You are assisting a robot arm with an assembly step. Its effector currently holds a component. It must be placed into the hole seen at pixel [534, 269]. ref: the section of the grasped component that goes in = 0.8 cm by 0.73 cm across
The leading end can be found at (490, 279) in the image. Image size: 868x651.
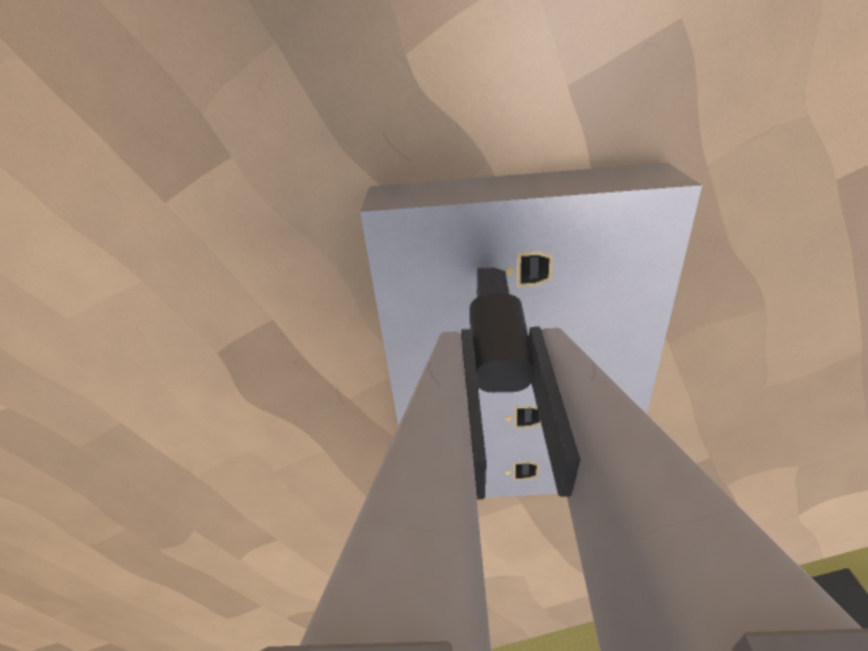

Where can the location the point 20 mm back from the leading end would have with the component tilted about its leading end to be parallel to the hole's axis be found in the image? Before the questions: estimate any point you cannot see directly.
(499, 321)
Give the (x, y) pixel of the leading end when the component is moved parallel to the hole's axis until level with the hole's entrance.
(488, 270)
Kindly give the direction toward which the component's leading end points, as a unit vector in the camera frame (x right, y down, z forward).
[-0.01, -0.71, 0.71]
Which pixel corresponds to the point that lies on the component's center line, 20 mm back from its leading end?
(498, 332)
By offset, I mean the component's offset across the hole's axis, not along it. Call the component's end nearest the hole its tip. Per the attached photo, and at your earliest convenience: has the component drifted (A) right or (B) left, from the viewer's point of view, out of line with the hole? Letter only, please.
B
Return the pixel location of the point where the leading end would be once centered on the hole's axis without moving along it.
(538, 278)
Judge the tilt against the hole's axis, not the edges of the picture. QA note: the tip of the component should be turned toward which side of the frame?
Left
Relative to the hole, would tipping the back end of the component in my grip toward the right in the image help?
Yes
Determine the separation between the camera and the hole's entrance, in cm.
13.2 cm
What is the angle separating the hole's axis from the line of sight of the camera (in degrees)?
29
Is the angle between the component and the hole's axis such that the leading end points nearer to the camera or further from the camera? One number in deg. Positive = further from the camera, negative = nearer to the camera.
-9
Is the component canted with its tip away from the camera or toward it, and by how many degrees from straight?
Tip toward the camera, 9°
